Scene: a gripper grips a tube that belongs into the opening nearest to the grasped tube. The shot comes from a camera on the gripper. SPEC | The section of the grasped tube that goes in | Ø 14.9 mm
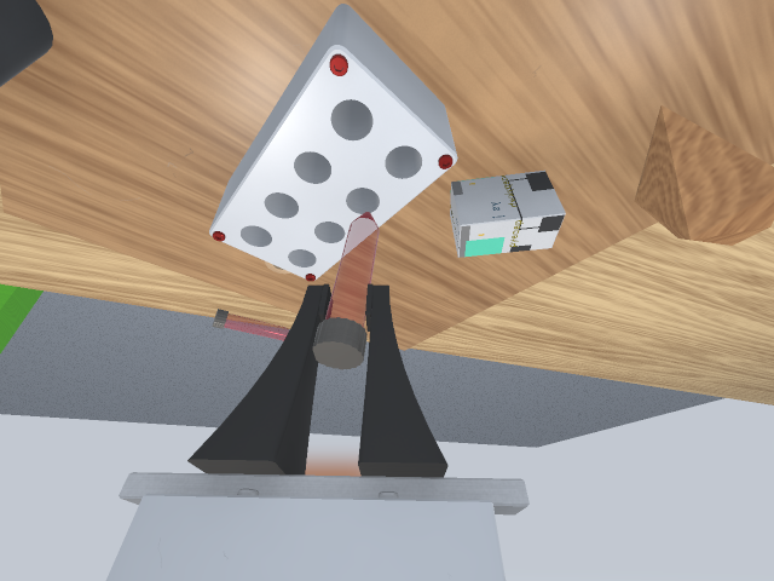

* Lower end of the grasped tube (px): [367, 214]
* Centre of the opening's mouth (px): [362, 201]
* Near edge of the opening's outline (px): [363, 187]
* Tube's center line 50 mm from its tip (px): [352, 284]
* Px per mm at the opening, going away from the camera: 1.5
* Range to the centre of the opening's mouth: 18.2 cm
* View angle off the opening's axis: 40.4 degrees
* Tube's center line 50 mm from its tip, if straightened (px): [366, 294]
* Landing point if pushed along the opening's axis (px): [367, 206]

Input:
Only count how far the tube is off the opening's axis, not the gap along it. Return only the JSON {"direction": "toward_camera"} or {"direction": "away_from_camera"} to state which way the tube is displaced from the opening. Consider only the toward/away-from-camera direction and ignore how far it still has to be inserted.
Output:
{"direction": "away_from_camera"}

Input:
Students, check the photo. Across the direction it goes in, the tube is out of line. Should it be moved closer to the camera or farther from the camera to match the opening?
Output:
Closer

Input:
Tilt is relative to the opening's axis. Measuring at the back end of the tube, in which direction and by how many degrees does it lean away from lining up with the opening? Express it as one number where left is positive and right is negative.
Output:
+6.9°

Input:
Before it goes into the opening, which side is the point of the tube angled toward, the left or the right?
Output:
It's angled toward the right.

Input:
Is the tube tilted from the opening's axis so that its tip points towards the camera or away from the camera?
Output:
Away

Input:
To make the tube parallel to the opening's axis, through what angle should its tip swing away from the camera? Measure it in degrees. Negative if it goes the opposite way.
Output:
-6.9
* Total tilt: 9.7 degrees
